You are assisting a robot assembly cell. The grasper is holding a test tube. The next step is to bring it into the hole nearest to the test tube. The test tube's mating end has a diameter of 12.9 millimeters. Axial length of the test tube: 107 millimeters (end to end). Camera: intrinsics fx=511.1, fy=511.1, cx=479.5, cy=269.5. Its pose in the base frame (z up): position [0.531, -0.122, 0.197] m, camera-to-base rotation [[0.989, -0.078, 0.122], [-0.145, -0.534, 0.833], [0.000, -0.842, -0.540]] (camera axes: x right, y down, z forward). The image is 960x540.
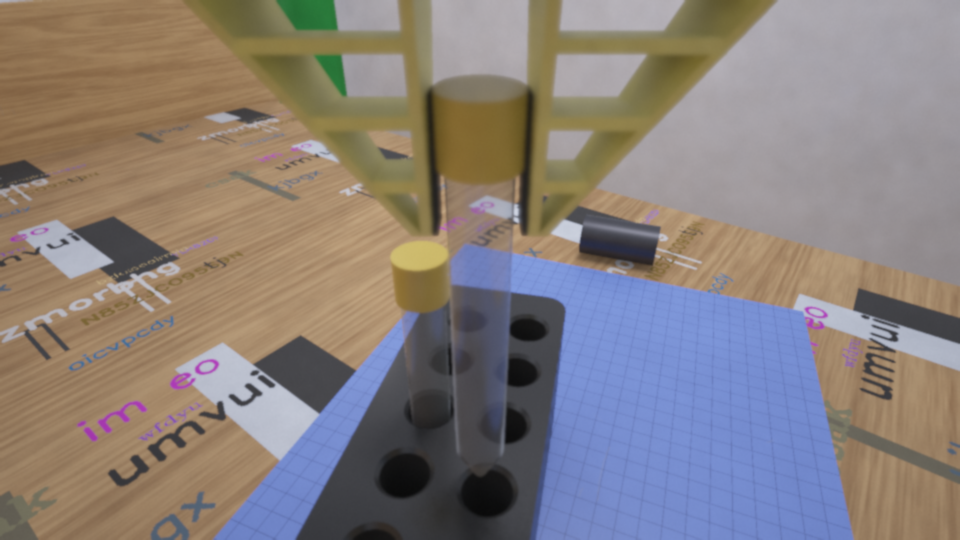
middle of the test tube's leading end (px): (480, 471)
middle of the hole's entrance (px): (487, 489)
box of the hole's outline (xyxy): [460, 466, 513, 514]
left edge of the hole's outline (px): (460, 489)
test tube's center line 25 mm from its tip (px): (480, 414)
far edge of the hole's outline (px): (487, 466)
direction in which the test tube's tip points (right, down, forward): [0.00, 0.81, 0.58]
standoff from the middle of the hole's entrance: 3 mm
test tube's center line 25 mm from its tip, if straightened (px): (480, 410)
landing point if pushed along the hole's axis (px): (480, 478)
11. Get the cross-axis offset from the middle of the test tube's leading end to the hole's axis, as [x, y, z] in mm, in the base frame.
[1.5, -3.6, 0.0]
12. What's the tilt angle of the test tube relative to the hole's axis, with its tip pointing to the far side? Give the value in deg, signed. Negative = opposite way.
3
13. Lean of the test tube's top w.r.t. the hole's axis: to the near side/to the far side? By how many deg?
near side, 3 degrees
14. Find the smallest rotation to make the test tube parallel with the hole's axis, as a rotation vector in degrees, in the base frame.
[-3, 0, 0]
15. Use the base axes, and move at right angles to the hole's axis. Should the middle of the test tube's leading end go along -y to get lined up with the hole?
yes
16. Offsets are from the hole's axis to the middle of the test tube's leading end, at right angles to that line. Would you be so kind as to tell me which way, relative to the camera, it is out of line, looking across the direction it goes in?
Away from the camera
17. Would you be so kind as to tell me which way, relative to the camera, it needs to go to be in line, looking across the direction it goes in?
Toward the camera
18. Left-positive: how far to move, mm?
-2 mm
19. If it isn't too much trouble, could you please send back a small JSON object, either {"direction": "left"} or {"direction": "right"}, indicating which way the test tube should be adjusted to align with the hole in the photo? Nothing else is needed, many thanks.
{"direction": "right"}
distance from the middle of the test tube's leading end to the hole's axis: 4 mm
